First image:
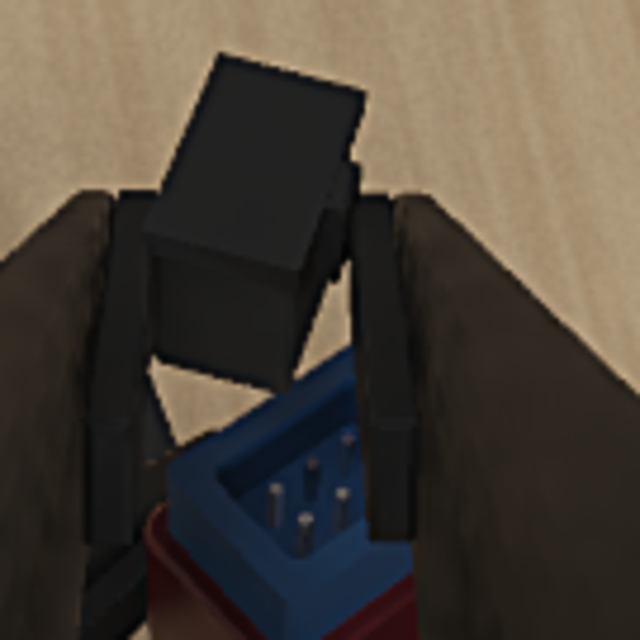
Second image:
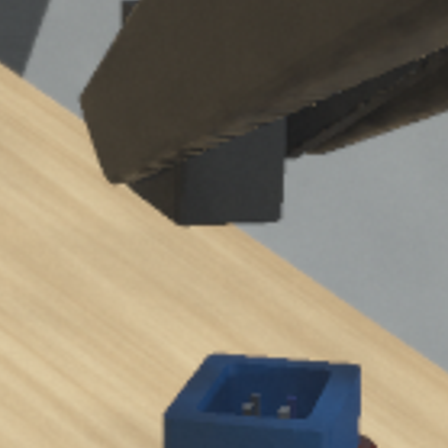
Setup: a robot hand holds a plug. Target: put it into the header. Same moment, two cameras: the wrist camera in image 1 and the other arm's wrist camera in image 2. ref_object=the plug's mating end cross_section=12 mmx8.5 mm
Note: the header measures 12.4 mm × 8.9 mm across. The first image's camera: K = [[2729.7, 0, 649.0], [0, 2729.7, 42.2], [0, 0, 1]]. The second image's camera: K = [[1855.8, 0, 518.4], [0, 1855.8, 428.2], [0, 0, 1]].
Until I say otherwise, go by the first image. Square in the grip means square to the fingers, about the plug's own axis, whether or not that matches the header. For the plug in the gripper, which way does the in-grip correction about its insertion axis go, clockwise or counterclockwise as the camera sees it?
counterclockwise

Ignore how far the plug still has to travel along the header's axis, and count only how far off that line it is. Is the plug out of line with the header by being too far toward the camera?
No

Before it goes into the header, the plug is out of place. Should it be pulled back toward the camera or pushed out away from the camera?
Pulled back

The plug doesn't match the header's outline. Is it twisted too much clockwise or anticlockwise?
anticlockwise

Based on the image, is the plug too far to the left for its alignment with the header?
Yes
